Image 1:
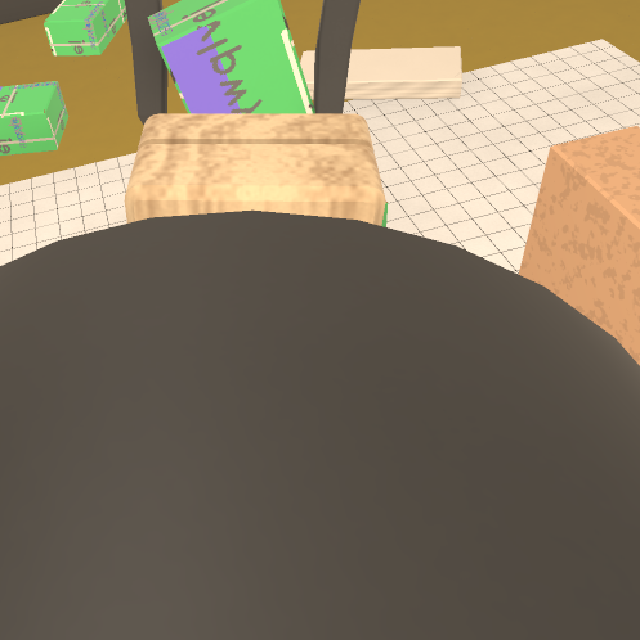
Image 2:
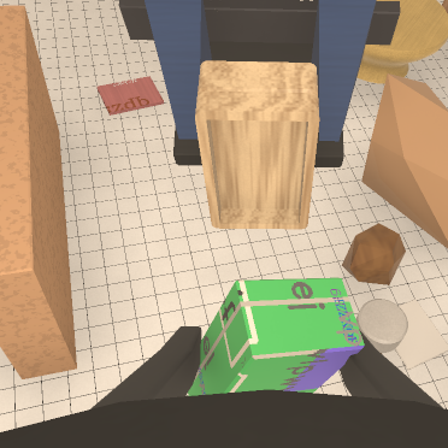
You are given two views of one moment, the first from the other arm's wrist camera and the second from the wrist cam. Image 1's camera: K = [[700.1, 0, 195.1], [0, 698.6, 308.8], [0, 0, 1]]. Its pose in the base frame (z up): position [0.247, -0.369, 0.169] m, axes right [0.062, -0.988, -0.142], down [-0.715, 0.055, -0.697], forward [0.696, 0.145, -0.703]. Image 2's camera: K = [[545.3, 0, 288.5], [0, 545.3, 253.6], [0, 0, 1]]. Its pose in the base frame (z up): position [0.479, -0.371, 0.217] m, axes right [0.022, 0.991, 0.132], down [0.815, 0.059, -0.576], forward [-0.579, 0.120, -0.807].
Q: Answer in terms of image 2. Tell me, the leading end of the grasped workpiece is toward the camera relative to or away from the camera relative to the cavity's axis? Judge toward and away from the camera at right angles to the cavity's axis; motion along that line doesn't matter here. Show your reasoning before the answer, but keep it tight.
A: Image 2: leading end at (255, 326), cavity at (258, 178)
Image 1: leading end at (254, 116), cavity at (251, 261)
Let g be the gap along the axis, d the offset away from image 2's camera, and s the offset to the right in image 2
s ≈ 0.0 mm
In image 2 it looks 41.9 mm out along the axis: 0.78 g + 0.63 d = 41.9
In image 1 it looks 36.5 mm out along the axis: 0.61 g - 0.79 d - 0.02 s = 36.5
Solving: g = 56.1 mm, d = -2.9 mm
Answer: Toward

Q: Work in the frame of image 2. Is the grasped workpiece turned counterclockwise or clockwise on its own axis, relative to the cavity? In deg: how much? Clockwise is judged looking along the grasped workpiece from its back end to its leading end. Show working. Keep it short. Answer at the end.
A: Across its leading end, its midline runs from (208, 329) to (299, 323)
Matched to the cavity, that would run from (206, 336) to (303, 315)
So it's rolled about 20° clockwise
Answer: 20 degrees clockwise

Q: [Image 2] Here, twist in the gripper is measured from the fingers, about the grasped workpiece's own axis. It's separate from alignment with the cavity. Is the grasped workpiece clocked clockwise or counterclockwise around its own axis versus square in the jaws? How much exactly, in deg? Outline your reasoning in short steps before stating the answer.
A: Across its leading end, its midline runs from (208, 329) to (299, 323)
Square in the fingers, that would run from (206, 336) to (303, 315)
So it's rolled about 20° clockwise
Answer: 20 degrees clockwise

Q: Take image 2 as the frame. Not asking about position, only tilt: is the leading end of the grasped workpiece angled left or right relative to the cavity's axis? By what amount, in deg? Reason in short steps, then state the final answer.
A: Leading end at (255, 326)
10 mm back along its center line: (263, 358)
If it were straight, that would be at (255, 359)
The difference has a component of 8.4 px right
At about 3.6 px/mm, that's 8.4 / 3.6 = 2.3 mm
Its back end leans asin(2.3 / 10) = 13° that way, so its leading end points left
Answer: 13 degrees left

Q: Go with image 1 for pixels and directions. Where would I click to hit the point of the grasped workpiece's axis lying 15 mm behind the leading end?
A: (241, 92)

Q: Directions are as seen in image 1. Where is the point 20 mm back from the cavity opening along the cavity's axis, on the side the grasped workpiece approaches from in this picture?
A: (253, 205)

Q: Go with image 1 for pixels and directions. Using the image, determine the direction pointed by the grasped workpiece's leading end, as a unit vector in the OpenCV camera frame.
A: [0.16, 0.65, -0.75]

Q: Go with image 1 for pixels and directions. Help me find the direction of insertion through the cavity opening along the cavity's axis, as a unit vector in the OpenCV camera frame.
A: [-0.07, 0.66, -0.75]

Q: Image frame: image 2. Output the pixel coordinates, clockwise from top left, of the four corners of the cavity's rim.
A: (206, 119), (308, 121), (299, 224), (219, 223)

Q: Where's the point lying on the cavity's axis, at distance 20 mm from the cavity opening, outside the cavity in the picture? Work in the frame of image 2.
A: (257, 226)

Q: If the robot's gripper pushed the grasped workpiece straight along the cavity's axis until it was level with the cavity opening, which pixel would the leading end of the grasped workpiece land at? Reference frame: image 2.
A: (258, 173)

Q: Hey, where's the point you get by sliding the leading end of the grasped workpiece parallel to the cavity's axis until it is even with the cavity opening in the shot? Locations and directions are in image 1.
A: (251, 250)
